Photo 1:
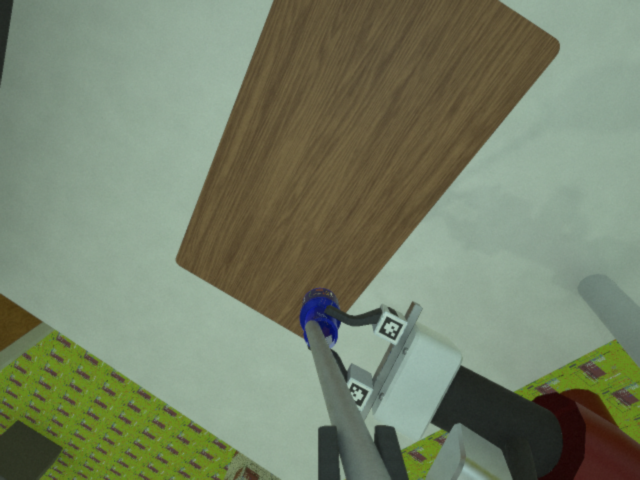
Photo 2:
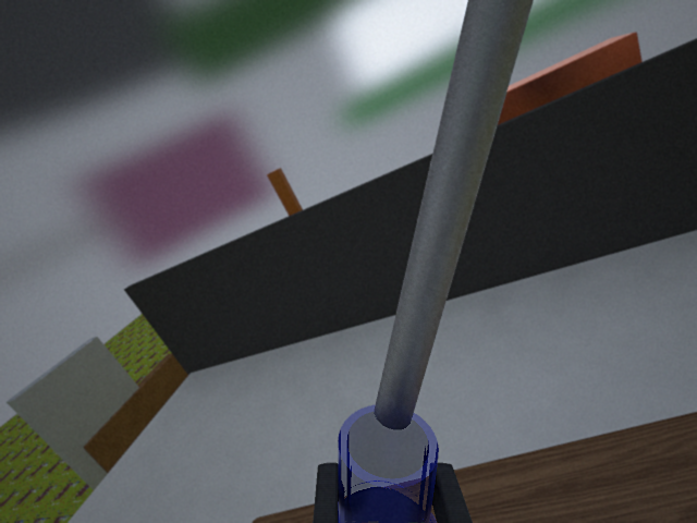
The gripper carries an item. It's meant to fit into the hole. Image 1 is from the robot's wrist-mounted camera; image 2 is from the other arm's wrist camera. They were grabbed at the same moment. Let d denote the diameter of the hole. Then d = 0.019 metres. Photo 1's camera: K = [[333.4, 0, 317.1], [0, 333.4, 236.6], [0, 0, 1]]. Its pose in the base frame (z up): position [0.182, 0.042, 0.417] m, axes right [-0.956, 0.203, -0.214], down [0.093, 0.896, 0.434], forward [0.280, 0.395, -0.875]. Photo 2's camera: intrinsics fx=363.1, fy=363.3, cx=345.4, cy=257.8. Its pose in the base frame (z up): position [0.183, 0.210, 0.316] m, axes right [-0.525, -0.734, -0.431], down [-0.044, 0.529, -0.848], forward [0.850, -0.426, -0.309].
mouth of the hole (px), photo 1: (320, 334)
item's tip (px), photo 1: (312, 327)
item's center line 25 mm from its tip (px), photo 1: (315, 337)
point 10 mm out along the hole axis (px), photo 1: (321, 340)
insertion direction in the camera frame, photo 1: [0.00, -0.06, 1.00]
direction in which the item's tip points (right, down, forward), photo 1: [-0.10, 0.04, 0.99]
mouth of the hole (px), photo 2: (387, 440)
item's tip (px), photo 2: (392, 413)
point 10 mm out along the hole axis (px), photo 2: (389, 407)
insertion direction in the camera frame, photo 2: [0.00, 0.93, 0.37]
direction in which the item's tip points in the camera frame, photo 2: [-0.14, 0.90, 0.41]
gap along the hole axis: 0.8 mm
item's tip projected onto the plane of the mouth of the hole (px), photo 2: (392, 416)
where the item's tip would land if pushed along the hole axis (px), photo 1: (312, 327)
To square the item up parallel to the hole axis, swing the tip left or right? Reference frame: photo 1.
right
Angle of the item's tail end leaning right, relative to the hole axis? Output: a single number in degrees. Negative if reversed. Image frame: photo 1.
6
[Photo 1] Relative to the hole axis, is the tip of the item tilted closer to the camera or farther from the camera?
farther
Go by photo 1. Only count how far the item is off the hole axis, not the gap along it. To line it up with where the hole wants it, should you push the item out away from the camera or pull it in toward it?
Push out
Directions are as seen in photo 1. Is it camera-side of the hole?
Yes.
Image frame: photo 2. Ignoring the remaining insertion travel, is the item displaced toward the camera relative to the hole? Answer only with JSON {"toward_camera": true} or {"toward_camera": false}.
{"toward_camera": false}
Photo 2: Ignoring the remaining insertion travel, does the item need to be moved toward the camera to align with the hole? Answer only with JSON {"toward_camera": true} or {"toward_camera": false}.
{"toward_camera": true}
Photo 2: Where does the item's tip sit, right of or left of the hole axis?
right
